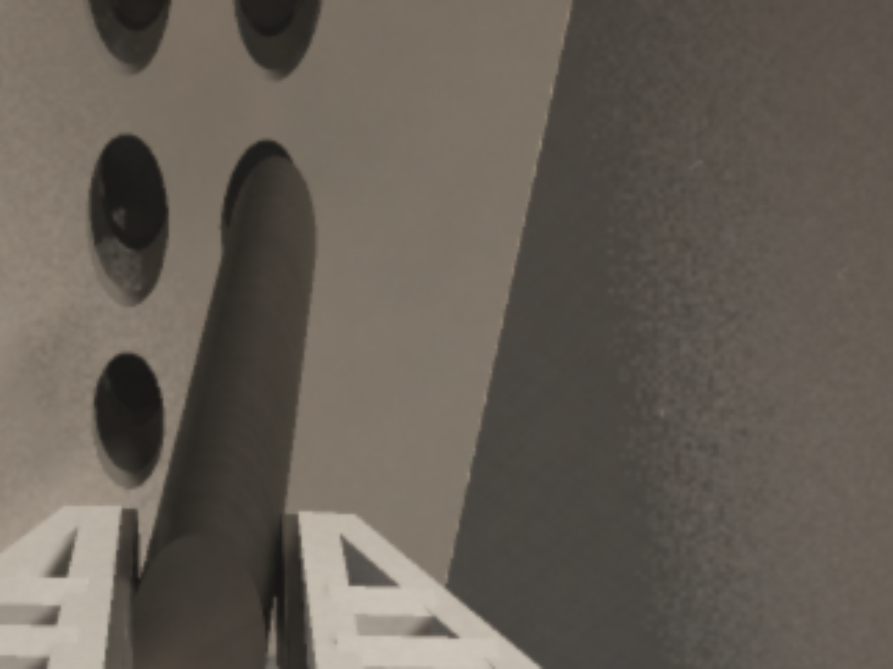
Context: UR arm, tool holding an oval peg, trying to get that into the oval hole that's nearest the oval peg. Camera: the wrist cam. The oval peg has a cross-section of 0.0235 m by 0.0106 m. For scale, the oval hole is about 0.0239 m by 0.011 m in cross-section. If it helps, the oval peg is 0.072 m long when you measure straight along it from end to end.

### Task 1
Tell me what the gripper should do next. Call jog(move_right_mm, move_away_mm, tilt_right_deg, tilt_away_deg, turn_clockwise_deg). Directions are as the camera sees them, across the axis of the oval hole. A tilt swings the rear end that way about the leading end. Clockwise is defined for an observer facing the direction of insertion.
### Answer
jog(-1.1, 5.7, 6, 0, 1)
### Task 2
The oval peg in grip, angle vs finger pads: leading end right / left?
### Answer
Right
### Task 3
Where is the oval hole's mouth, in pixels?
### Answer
(261, 230)
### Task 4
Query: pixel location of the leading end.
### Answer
(271, 255)
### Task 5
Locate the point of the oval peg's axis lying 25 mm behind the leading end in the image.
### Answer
(252, 358)
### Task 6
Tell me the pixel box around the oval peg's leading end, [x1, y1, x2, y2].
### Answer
[226, 158, 316, 344]
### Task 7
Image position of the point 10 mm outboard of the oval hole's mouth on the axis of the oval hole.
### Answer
(262, 262)
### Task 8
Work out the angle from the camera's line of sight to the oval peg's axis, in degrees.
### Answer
24.4
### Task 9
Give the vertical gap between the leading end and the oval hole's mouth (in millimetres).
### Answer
20.9
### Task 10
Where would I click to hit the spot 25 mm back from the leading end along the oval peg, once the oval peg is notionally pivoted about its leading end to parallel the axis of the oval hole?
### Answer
(276, 359)
